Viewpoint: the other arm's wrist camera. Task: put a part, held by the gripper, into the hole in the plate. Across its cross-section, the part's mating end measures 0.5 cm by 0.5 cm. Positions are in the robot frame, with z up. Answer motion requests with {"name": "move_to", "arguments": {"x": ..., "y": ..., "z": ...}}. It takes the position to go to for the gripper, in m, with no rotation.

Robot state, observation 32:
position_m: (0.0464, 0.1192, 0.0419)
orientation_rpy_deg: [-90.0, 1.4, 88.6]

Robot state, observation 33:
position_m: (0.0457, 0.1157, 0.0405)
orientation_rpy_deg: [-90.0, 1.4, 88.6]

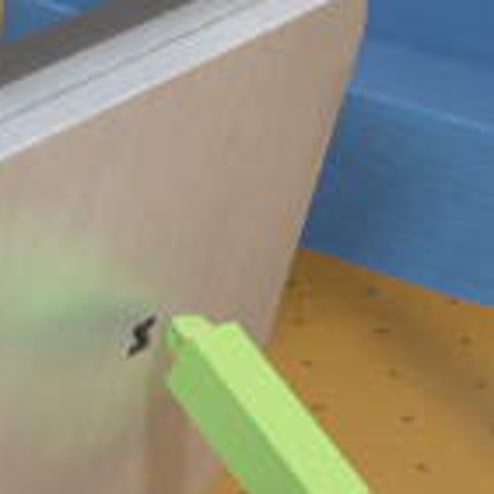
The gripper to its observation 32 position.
{"name": "move_to", "arguments": {"x": 0.0464, "y": 0.1192, "z": 0.0419}}

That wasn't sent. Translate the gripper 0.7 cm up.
{"name": "move_to", "arguments": {"x": 0.0457, "y": 0.1157, "z": 0.0475}}
